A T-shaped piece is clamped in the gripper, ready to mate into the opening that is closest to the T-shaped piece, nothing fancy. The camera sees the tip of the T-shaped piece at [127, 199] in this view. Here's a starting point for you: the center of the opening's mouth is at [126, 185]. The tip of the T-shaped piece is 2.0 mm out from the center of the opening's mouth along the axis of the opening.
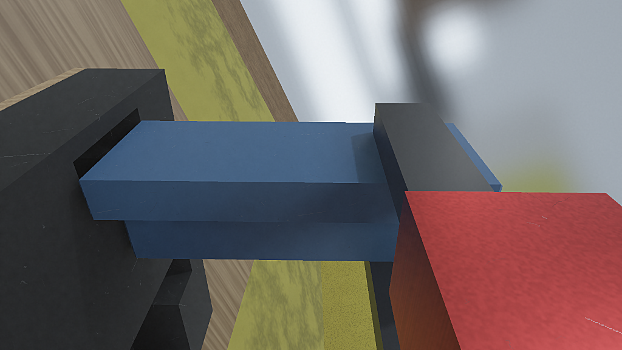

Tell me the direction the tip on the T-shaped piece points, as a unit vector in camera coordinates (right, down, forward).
[-1.00, -0.01, 0.01]
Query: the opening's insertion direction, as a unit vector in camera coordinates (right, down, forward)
[-1.00, -0.01, 0.01]
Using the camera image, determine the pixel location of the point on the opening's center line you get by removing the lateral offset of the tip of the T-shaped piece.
[132, 185]
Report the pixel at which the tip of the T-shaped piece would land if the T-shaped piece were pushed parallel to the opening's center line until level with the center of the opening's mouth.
[121, 199]
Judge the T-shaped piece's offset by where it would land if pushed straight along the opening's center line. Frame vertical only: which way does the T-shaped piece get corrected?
Toward the top
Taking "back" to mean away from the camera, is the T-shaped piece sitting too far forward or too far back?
too far forward
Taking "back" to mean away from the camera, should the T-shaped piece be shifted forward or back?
back
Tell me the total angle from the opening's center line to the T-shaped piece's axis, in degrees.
0
